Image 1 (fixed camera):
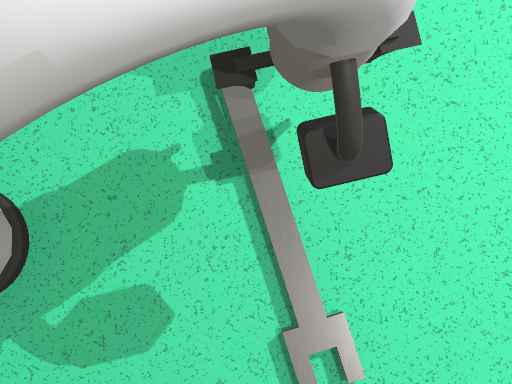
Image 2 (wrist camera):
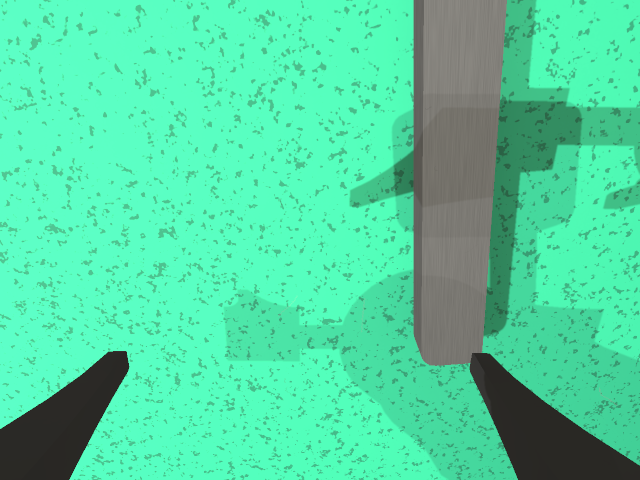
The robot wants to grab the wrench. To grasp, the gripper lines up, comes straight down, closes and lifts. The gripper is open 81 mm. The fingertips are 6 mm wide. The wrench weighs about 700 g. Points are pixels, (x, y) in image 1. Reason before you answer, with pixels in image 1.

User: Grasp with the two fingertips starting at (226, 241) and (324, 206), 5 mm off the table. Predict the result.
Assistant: Way in: clear.
The fingers overlap it by 8 mm from their tips.
Width at the pads: 22 mm
Once gripped, the pads press on it head-on.
Weight: about 700 g
Center of mass: (284, 234), 10 mm horizontally from the middle of where it's gripped
The pads can hold that.
Answer: It's held firmly, and lifts cleanly.
